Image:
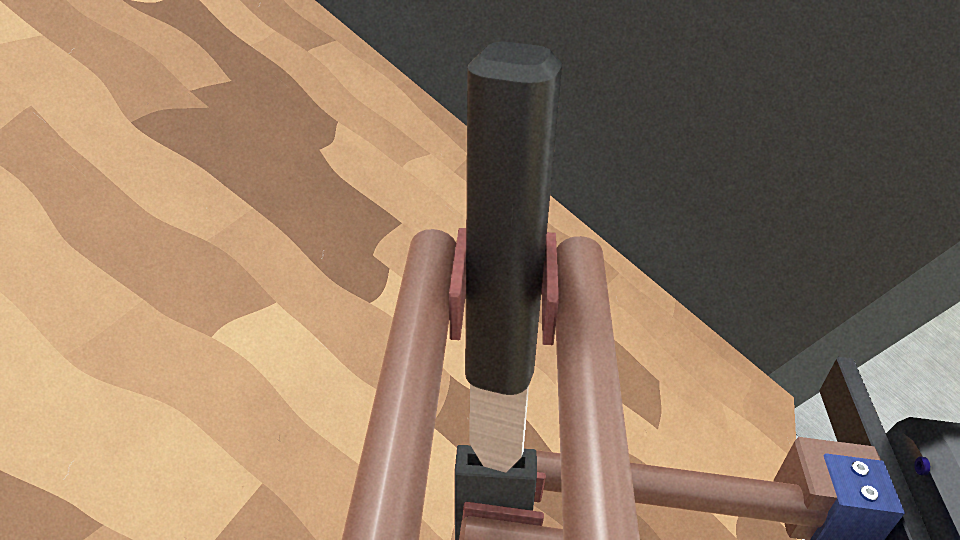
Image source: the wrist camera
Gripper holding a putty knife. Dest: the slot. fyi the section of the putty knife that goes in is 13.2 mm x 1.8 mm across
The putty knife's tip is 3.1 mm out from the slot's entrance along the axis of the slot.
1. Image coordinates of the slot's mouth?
(496, 460)
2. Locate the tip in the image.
(495, 468)
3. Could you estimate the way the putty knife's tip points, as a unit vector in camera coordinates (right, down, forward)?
[-0.02, 0.79, 0.61]
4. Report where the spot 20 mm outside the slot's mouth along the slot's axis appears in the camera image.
(498, 409)
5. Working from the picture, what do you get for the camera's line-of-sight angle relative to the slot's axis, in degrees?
37°
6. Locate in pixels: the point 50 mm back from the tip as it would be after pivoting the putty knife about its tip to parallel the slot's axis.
(502, 319)
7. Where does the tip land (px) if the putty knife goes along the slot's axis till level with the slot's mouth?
(494, 475)
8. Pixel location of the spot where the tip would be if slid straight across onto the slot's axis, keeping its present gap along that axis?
(496, 453)
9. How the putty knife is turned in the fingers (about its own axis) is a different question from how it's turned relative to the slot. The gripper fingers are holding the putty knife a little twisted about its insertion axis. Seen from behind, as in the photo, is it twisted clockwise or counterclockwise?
Clockwise
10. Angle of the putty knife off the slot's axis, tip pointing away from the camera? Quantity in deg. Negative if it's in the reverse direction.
-1
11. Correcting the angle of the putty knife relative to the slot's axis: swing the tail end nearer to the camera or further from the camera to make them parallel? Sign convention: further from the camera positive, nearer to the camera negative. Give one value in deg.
-1
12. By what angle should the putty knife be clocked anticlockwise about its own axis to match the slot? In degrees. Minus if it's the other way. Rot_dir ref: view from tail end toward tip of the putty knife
15
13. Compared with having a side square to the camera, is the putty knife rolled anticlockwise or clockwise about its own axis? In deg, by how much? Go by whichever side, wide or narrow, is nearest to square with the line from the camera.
Clockwise, 15°
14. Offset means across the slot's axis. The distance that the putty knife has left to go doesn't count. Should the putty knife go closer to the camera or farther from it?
Farther
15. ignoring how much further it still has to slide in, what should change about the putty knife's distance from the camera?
make it farther
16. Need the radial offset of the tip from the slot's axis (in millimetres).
4.6 mm
